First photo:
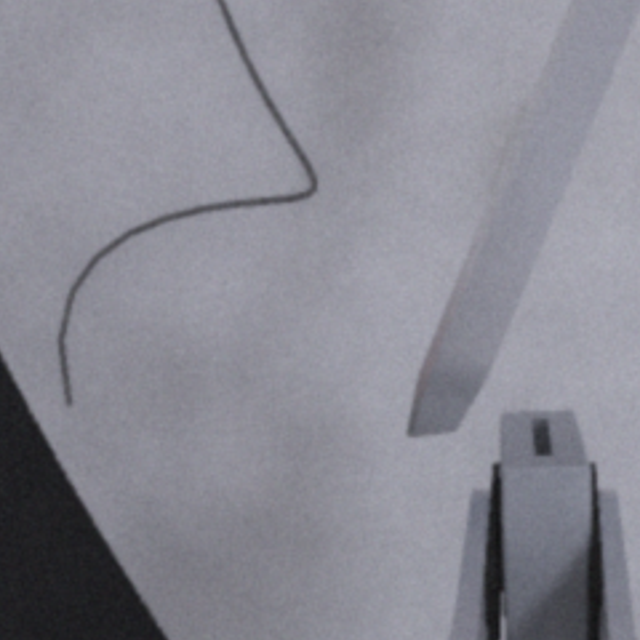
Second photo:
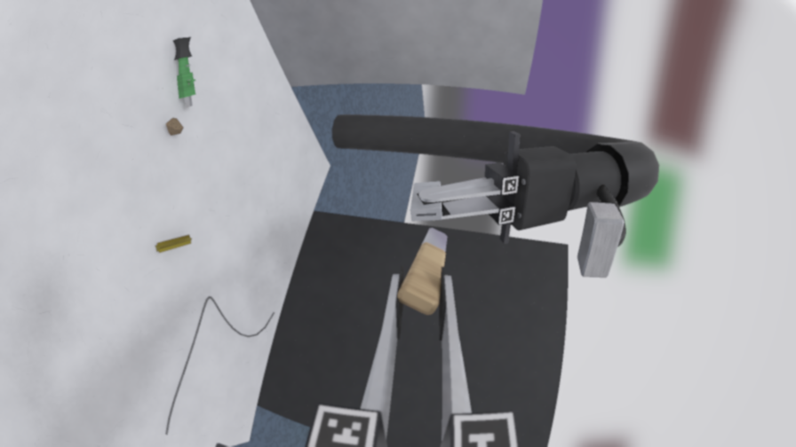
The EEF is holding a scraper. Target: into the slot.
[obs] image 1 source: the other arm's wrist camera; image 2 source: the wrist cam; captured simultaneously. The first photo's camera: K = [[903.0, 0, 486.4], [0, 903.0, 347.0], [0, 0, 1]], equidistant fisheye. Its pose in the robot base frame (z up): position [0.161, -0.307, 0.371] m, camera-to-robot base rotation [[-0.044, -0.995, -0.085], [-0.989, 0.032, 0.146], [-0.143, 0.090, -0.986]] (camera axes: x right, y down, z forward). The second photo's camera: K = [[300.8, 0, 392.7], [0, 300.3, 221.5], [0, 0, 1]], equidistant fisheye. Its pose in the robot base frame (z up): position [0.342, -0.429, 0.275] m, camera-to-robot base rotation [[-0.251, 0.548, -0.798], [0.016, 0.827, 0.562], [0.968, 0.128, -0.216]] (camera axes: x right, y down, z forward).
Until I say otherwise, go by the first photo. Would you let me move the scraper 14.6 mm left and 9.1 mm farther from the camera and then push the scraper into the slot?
Not yet. That move goes the wrong way. Tilt the scraper's rear end 24° left, pivoting on its tip. Turn it 28° counterclockwise, as seen from its rear end. Shift the scraper 14.6 mm right and 9.1 mm farther from the camera. Then guide it straight in.
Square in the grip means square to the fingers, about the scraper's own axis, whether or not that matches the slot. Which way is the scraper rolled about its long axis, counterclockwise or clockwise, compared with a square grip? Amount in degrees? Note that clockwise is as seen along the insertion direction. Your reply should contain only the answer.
clockwise, 25°
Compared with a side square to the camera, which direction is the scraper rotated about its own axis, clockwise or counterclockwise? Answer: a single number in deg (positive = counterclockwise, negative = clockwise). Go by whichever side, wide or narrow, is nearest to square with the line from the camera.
-26
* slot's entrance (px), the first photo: [541, 436]
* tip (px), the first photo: [431, 433]
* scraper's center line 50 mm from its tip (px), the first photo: [582, 64]
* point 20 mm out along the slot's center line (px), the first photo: [539, 293]
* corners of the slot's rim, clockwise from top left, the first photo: [531, 419], [547, 418], [553, 456], [535, 456]
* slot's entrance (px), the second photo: [426, 214]
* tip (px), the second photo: [438, 231]
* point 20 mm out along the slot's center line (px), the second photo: [425, 228]
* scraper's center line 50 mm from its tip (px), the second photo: [434, 245]
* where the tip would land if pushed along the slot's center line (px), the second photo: [438, 228]
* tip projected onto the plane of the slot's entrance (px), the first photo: [433, 462]
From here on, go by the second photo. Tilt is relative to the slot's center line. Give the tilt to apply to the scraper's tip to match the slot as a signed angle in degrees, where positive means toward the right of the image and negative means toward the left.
-4°
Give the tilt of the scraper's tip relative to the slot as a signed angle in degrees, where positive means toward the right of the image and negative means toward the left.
+4°
